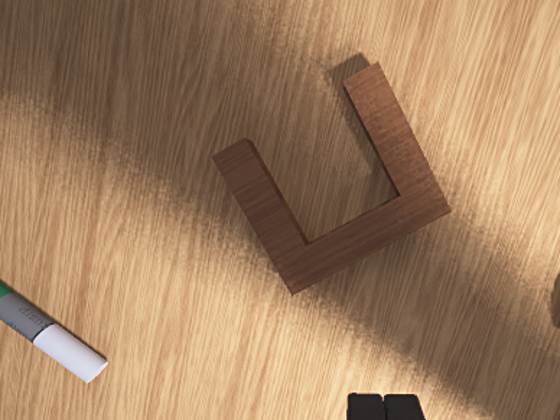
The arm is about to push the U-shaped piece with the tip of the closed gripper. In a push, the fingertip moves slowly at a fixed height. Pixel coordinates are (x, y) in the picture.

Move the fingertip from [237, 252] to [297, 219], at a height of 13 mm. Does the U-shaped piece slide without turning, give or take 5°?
Yes.
